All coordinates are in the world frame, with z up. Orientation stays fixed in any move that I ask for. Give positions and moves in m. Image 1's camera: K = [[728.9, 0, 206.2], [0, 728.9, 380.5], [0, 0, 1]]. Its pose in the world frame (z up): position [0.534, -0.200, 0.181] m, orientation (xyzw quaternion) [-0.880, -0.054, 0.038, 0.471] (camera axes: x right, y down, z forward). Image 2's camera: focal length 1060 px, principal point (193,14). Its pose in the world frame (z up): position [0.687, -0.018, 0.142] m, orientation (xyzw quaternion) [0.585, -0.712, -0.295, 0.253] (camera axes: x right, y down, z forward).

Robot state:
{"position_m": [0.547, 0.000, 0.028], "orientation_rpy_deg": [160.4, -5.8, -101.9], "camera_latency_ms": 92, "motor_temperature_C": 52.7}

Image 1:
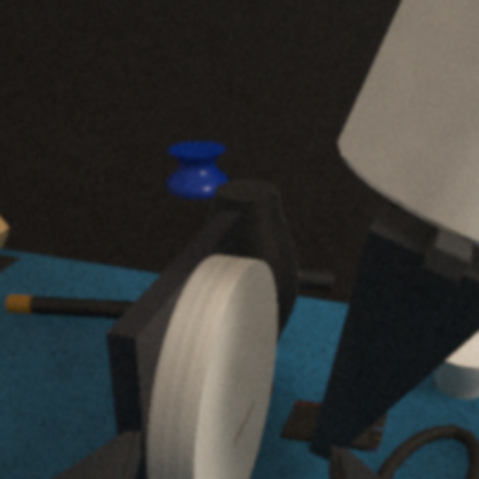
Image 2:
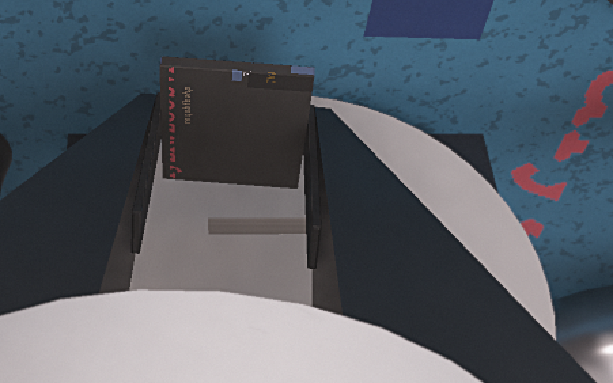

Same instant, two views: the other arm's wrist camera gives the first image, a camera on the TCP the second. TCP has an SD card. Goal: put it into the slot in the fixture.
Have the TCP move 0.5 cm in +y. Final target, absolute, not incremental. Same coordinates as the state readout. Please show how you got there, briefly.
Now at [0.547, 0.000, 0.028]
Move by [0.000, 0.005, 0.000]
x: 0.547 + 0.000 = 0.547
y: 0.000 + 0.005 = 0.005
z: 0.028 + 0.000 = 0.028
=> [0.547, 0.005, 0.028]
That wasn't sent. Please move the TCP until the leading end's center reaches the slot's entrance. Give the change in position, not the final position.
[-0.015, -0.006, 0.001]
